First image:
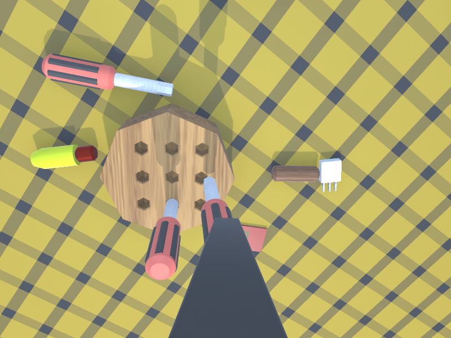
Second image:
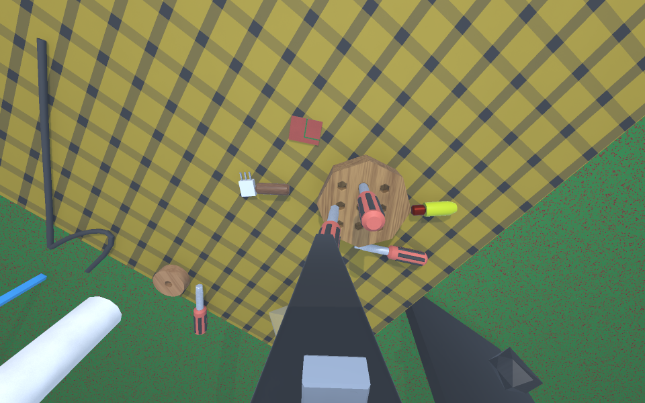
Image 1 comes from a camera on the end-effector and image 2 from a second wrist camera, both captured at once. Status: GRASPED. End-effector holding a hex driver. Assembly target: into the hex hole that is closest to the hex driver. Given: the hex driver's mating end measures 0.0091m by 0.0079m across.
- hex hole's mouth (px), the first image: (201,178)
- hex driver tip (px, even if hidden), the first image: (209,181)
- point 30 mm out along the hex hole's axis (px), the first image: (200,196)
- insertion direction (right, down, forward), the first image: [-0.06, -0.37, 0.93]
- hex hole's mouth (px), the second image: (340,206)
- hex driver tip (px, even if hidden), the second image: (334,208)
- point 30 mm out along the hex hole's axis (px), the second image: (340,219)
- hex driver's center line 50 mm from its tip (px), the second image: (329,233)
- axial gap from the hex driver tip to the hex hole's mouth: 6 mm
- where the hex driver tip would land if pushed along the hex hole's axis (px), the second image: (334,206)
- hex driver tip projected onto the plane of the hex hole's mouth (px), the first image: (209,178)

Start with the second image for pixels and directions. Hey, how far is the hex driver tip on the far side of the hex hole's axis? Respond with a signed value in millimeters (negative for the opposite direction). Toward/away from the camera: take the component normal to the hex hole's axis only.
0

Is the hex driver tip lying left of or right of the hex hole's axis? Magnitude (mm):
left, 6 mm

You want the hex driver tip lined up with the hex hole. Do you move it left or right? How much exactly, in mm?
right, 6 mm

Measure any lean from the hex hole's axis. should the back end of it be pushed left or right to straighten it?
right
